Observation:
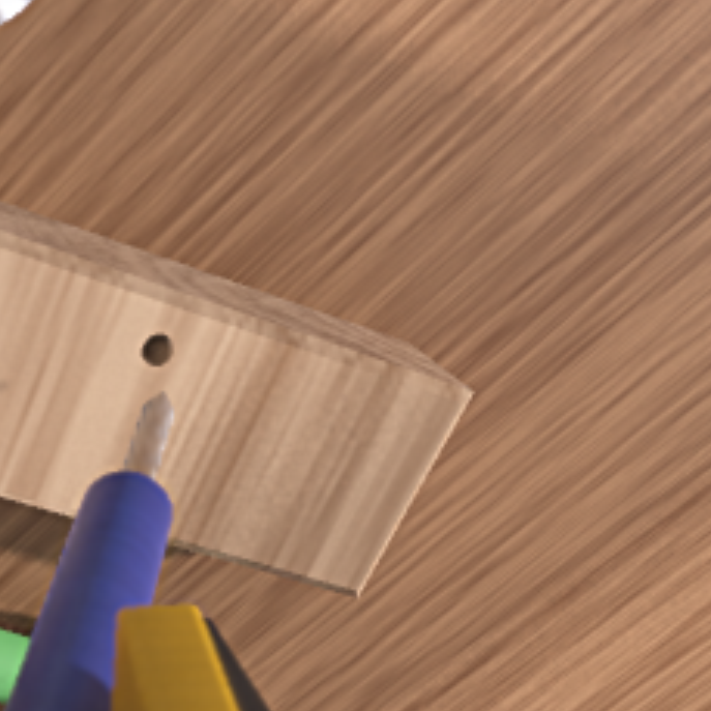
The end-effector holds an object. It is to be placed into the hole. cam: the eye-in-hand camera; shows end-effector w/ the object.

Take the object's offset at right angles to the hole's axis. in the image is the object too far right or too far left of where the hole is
too far left
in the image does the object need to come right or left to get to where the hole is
right
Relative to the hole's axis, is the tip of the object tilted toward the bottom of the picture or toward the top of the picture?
Up
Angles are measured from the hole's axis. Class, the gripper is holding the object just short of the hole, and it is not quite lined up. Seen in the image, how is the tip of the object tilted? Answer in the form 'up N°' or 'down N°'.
up 5°
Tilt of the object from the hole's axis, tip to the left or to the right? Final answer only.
Right
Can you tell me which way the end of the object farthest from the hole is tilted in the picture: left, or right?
Left
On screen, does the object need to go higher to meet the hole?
Yes
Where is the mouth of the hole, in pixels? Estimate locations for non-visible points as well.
(157, 350)
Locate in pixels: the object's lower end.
(163, 393)
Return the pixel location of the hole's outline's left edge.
(141, 350)
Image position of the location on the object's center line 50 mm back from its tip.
(95, 613)
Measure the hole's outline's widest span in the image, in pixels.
35 px
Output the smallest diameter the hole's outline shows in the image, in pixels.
30 px
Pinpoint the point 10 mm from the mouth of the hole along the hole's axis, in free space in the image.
(178, 376)
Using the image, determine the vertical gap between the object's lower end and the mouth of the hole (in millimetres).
9.9 mm
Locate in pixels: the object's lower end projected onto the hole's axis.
(178, 376)
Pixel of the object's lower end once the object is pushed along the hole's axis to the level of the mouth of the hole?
(143, 366)
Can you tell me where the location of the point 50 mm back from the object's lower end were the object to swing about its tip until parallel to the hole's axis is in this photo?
(306, 581)
